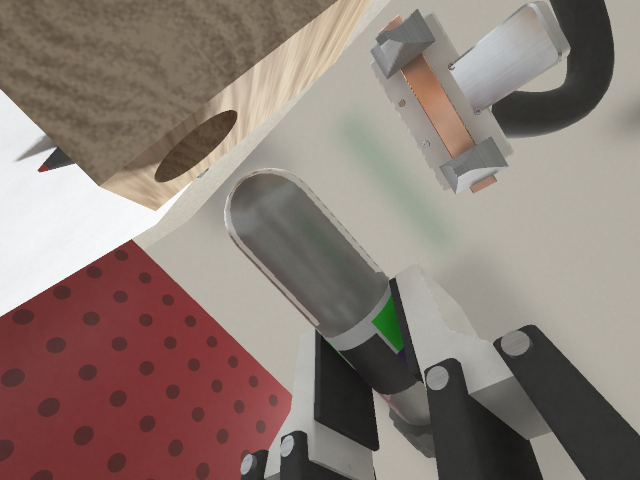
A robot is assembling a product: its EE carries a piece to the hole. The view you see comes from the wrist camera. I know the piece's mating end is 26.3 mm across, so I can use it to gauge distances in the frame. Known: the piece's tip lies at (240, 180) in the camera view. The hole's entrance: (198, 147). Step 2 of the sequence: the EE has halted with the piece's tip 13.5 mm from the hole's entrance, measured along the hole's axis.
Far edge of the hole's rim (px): (206, 156)
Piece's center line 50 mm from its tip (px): (357, 308)
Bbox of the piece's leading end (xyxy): [233, 174, 247, 186]
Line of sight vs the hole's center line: 76°
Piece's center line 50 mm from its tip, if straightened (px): (357, 308)
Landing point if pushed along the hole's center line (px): (205, 142)
